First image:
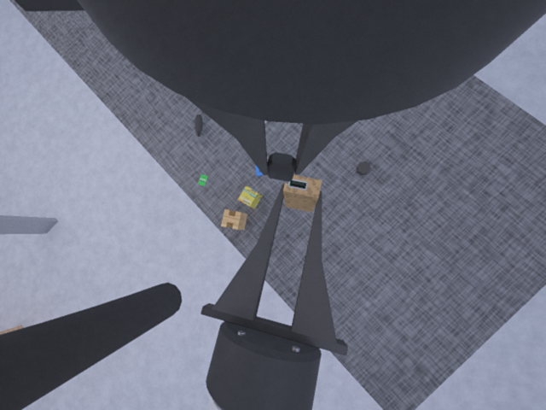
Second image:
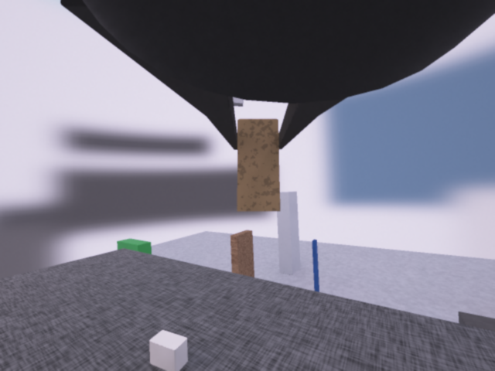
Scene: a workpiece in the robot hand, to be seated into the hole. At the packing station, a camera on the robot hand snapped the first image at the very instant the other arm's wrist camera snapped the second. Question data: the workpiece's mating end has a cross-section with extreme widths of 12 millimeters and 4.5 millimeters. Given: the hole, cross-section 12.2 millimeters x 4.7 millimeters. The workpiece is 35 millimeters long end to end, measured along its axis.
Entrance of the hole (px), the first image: (297, 184)
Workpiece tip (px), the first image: (280, 179)
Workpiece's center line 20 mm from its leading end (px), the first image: (281, 168)
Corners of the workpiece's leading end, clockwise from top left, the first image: (272, 174), (289, 177), (288, 183), (271, 180)
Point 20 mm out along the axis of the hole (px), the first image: (298, 175)
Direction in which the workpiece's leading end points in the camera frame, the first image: [0.00, 0.21, 0.98]
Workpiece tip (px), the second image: (234, 104)
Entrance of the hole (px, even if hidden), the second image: (252, 122)
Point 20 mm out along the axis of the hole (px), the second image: (252, 94)
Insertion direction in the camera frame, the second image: [0.00, 0.99, -0.13]
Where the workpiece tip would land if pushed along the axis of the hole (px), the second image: (234, 120)
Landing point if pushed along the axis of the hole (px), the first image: (281, 184)
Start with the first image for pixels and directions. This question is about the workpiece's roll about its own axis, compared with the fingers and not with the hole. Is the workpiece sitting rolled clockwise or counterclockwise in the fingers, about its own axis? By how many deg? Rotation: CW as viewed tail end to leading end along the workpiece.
12° clockwise
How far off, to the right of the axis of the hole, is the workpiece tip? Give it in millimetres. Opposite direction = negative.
-12
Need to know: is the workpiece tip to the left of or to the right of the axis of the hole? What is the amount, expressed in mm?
12 mm left
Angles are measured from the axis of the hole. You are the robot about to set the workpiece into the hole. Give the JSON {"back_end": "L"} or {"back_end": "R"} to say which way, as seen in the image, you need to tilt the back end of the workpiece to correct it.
{"back_end": "L"}
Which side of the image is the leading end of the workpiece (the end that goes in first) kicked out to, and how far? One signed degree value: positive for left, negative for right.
5°
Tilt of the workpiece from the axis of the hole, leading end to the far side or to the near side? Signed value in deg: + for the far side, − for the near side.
0
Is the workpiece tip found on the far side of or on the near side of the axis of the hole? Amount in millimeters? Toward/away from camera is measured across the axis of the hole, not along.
1 mm to the far side
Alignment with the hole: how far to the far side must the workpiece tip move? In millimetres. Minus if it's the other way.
-1
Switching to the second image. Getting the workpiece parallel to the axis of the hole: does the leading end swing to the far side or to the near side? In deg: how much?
1° to the far side
